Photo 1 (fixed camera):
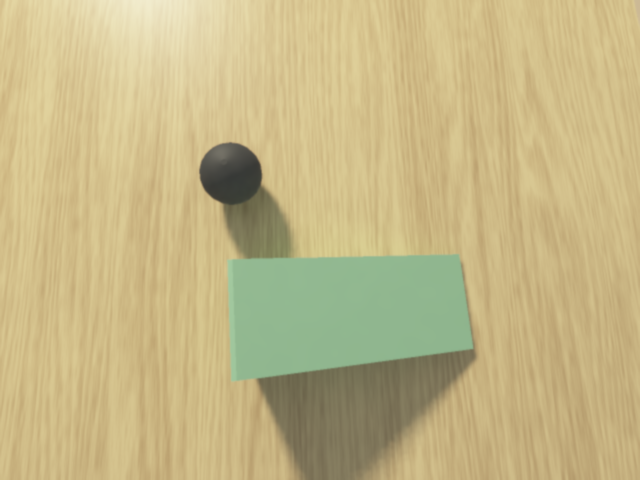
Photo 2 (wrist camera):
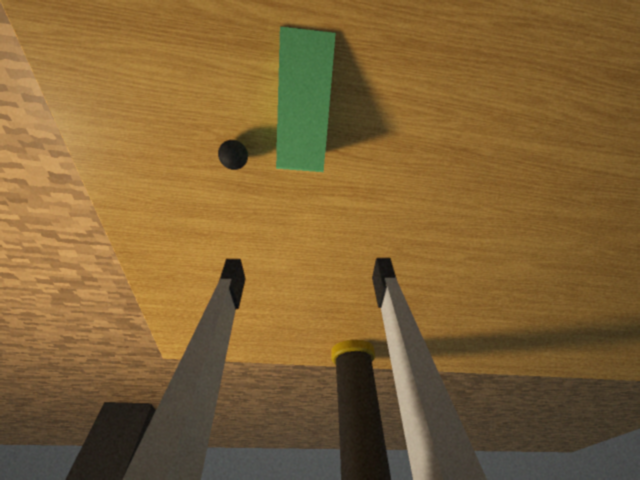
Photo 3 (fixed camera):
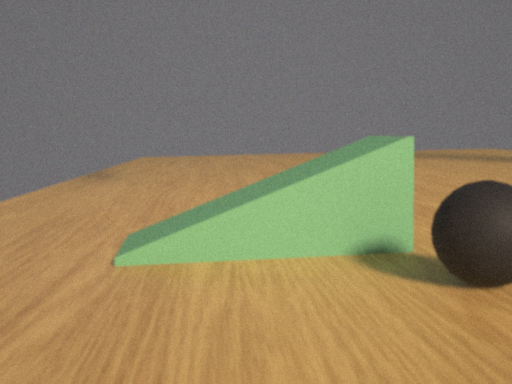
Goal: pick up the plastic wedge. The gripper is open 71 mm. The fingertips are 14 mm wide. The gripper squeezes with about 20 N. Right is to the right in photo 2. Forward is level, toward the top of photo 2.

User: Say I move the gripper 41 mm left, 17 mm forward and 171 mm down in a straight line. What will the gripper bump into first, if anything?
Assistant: The plastic wedge
